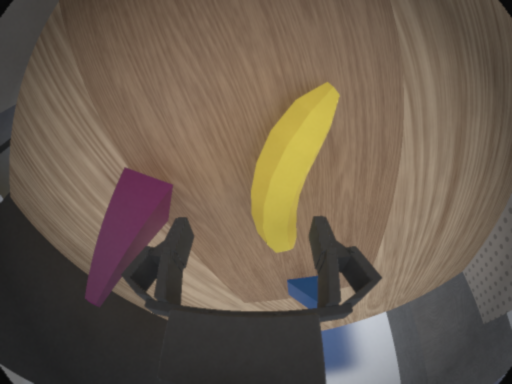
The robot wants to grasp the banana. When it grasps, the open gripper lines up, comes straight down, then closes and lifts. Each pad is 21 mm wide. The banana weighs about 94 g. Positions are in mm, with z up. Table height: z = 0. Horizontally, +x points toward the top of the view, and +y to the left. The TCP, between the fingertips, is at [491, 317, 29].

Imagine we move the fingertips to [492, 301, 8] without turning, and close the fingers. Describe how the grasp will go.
It's held firmly, and lifts cleanly.
